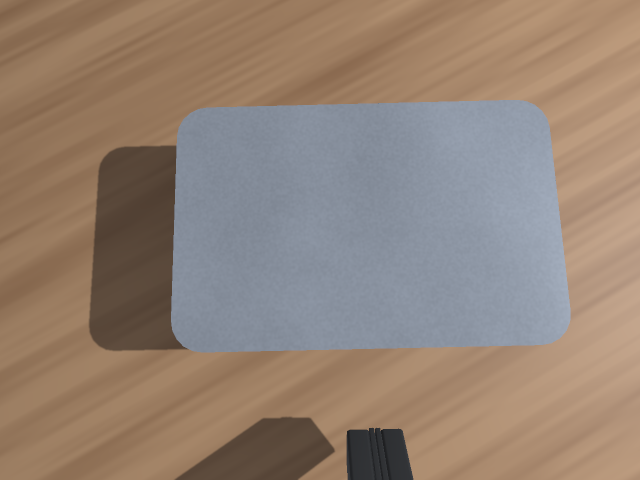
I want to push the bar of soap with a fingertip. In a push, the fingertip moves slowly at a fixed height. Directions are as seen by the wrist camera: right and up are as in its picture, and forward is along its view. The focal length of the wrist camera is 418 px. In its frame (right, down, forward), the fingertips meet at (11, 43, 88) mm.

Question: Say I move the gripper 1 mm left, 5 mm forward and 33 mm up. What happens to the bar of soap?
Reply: It slides along with almost no turn.

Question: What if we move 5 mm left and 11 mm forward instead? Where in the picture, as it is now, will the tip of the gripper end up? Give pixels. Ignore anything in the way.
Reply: (346, 421)
